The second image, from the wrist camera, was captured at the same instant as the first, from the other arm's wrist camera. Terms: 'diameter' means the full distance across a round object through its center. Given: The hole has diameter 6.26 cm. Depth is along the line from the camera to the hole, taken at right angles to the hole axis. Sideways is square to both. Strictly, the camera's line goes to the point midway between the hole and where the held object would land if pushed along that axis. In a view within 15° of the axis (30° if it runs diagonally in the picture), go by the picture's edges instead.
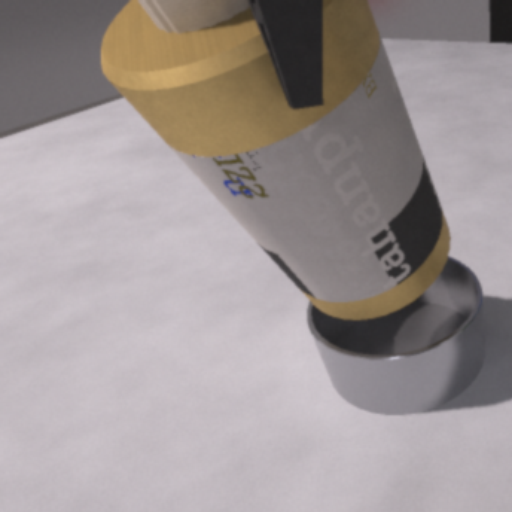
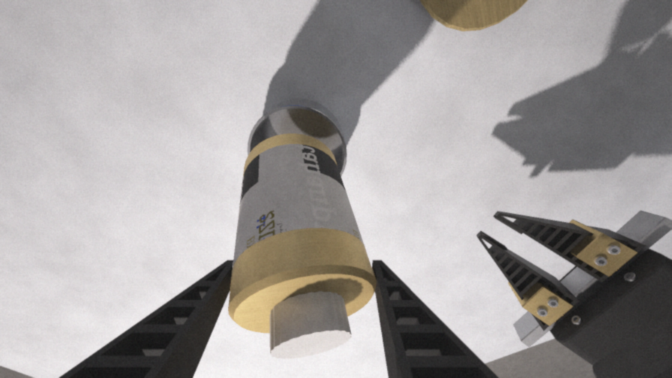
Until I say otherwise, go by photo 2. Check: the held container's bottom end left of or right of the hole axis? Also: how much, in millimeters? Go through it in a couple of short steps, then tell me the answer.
Leading end at [292, 171], hole at [297, 156]
Gap along the axis ≈ 17.6 mm
Pushed straight in, it lands at [295, 161]
Its miss has a component of 1.1 px left
Scale that way ≈ 1.52 px/mm
Offset = 1.1 / 1.52 = 0.7 mm
Answer: Left, 0.7 mm
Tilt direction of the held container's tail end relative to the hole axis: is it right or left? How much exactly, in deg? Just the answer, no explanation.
Right, 15°
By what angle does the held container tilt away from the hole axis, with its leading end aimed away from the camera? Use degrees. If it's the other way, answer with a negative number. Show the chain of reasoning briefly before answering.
Leading end at [292, 171]
50 mm back along its center line: [300, 240]
If it were straight, that would be at [277, 219]
The difference has a component of 18.1 px away from the camera
At about 1.82 px/mm, that's 18.1 / 1.82 = 9.9 mm
Its tail end leans asin(9.9 / 50) = 11° that way, so its leading end points towards the camera
Answer: -11
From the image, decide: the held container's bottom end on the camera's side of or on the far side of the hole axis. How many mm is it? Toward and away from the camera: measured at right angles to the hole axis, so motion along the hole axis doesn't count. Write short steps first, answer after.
Photo 2: leading end at [292, 171], hole at [297, 156]
Photo 1: leading end at [376, 256], hole at [395, 296]
Let g be the gap along the axis, d the offset away from photo 2's camera, and s the offset to the right in photo 2
s ≈ -0.7 mm
In photo 2 it looks 9.5 mm out along the axis: 0.36 g + 0.93 d + 0.01 s = 9.5
In photo 1 it looks 14.8 mm out along the axis: 0.81 g + 0.05 d - 0.59 s = 14.8
Solving: g = 17.6 mm, d = 3.4 mm
Answer: Far side, 3.4 mm
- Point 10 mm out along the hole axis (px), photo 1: [390, 274]
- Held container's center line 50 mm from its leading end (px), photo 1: [300, 129]
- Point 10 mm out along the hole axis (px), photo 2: [296, 162]
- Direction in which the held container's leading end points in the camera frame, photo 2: [-0.20, -0.68, 0.70]
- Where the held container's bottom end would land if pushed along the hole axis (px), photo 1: [386, 296]
